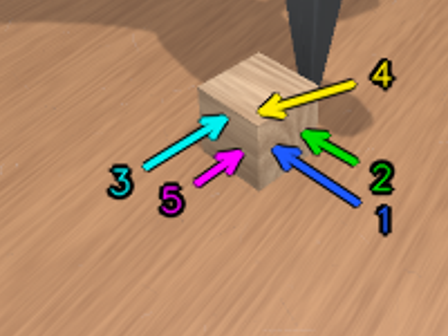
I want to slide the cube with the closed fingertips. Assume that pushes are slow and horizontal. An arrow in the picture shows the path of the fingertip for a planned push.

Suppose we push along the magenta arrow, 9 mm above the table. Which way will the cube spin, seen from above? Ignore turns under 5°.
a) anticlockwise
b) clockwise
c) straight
c
